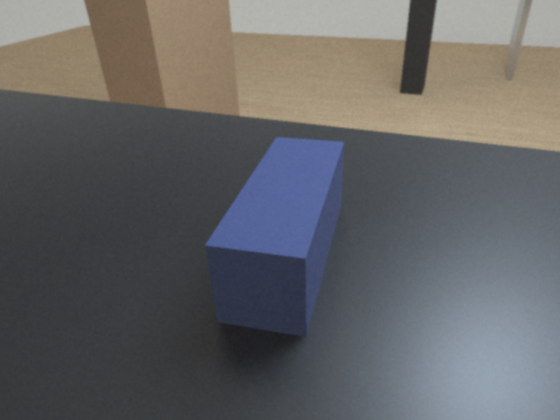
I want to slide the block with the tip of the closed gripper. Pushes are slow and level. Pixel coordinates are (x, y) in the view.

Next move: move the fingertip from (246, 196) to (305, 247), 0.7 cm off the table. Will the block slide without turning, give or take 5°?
No
